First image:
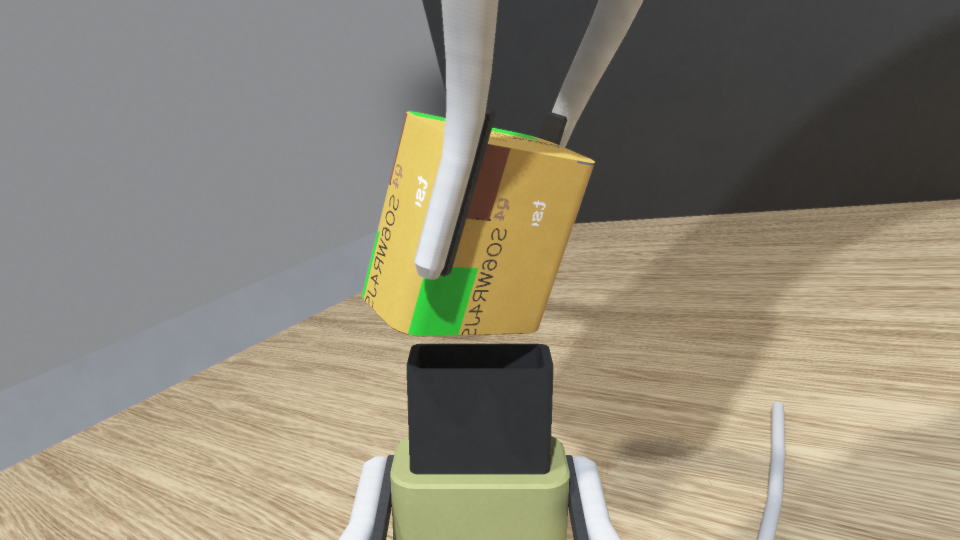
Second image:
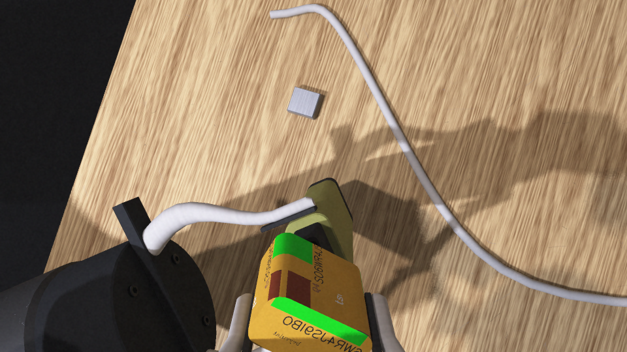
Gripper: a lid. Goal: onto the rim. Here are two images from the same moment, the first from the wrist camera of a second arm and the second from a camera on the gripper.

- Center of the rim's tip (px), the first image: (480, 356)
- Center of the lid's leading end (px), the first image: (453, 312)
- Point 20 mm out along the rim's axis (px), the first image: (480, 250)
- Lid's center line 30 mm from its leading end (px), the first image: (499, 151)
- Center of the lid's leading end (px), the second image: (310, 268)
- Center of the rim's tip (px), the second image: (315, 274)
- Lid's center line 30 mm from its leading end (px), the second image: (310, 333)
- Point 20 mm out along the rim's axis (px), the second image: (310, 297)
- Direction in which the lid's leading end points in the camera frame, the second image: [0.00, -0.39, 0.92]
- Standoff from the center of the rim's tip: 8.0 mm
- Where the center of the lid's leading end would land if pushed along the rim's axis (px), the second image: (312, 260)
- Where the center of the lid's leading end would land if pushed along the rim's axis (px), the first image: (453, 353)

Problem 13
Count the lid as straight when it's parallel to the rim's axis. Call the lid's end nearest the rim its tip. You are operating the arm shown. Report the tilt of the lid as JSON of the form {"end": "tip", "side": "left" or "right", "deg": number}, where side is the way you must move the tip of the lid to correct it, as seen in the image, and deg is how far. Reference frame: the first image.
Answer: {"end": "tip", "side": "right", "deg": 16}

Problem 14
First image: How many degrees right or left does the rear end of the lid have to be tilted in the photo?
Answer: 16° left.

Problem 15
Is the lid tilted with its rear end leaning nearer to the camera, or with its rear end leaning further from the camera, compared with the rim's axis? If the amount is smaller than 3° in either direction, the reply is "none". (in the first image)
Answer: none

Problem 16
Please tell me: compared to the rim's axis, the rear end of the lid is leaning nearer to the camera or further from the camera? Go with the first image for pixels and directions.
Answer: Nearer

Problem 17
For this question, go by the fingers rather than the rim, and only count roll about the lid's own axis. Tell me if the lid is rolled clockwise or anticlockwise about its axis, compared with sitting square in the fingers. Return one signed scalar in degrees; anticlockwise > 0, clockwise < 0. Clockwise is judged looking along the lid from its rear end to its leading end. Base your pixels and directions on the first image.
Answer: -30

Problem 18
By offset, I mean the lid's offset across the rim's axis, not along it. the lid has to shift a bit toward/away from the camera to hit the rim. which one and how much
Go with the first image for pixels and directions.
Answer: toward, 1.4 mm

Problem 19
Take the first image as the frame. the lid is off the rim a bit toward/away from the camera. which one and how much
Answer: away, 1.4 mm

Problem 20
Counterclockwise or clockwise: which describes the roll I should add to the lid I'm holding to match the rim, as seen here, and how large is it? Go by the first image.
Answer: Clockwise, 35°.

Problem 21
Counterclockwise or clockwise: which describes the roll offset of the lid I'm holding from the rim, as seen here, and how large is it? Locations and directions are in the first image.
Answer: Counterclockwise, 35°.

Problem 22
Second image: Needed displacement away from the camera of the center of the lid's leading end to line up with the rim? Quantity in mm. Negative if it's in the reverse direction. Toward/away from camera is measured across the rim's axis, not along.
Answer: 4.6

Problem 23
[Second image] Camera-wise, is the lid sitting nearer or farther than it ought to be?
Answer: nearer

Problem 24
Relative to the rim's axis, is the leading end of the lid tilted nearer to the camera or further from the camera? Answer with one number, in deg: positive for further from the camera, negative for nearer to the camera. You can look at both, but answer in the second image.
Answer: -14

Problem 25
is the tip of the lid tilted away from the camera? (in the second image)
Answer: no
